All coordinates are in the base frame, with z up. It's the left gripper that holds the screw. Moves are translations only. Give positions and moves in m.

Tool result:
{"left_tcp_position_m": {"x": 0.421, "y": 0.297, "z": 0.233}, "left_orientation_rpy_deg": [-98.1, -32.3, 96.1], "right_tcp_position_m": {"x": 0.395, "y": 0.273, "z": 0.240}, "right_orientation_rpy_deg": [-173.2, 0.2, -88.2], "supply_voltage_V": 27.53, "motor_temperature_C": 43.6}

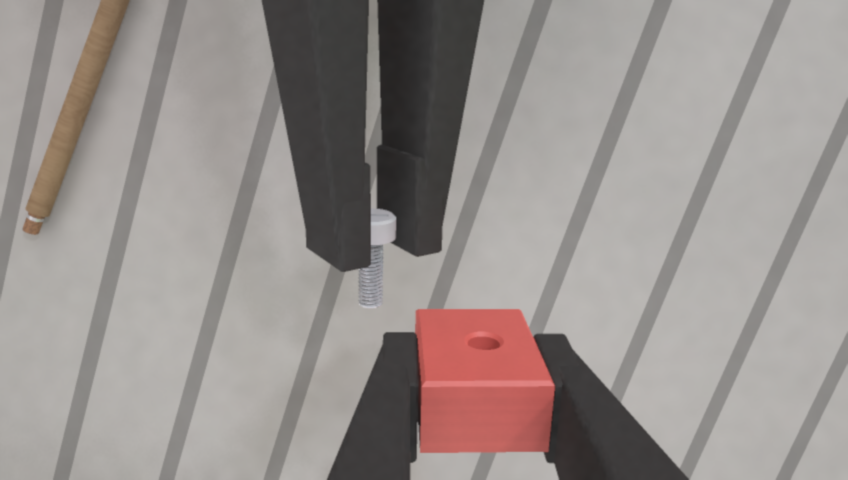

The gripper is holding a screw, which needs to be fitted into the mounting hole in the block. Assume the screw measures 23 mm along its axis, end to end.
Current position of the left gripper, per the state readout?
{"x": 0.421, "y": 0.297, "z": 0.233}
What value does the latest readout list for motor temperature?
43.6 C
